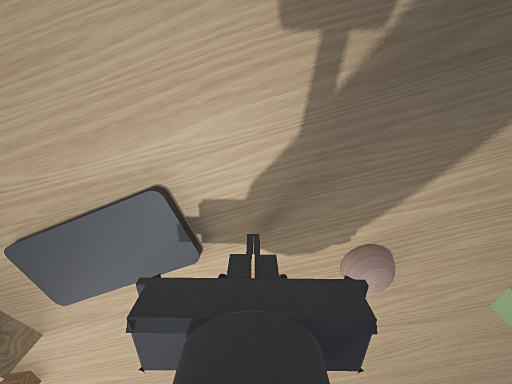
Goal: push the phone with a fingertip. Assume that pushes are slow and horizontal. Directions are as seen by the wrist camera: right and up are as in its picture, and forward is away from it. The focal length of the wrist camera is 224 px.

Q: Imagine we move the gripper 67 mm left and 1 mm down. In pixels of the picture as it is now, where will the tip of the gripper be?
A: [171, 239]

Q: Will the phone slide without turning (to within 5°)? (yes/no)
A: yes
